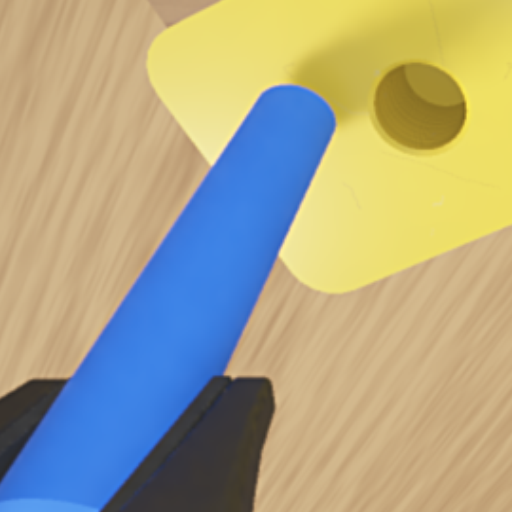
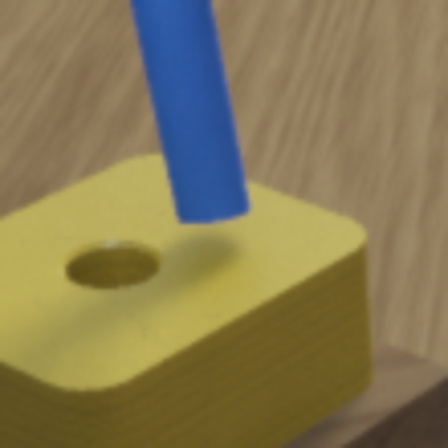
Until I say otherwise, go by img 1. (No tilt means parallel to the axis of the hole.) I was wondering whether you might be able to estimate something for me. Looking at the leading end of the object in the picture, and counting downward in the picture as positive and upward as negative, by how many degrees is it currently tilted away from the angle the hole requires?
-14°
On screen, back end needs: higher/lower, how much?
Higher, 14°
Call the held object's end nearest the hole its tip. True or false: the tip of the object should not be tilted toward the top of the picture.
True
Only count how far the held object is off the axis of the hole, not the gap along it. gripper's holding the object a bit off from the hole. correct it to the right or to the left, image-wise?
to the right
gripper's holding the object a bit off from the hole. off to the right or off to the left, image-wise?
to the left
